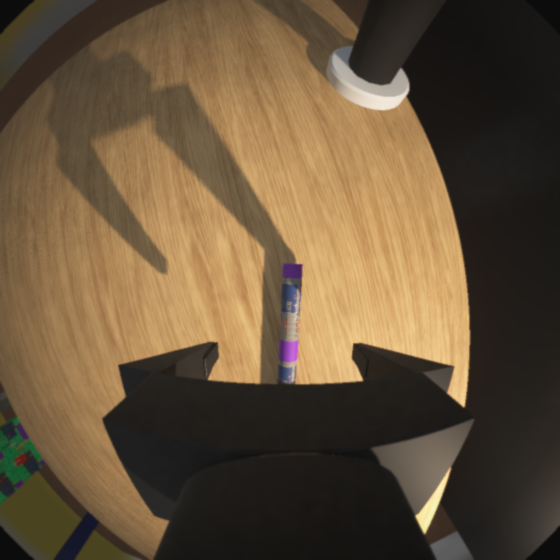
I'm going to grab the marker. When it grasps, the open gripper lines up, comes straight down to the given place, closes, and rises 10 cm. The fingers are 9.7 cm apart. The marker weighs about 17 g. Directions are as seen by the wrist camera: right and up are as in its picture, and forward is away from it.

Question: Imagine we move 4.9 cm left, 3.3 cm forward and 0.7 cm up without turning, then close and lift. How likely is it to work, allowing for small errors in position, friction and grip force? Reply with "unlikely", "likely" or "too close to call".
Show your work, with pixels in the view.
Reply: Open fingertips: (176, 328) and (284, 333)
Their height above the table: 0.5 cm
Way in: a finger hits the marker at (289, 343).
Answer: unlikely
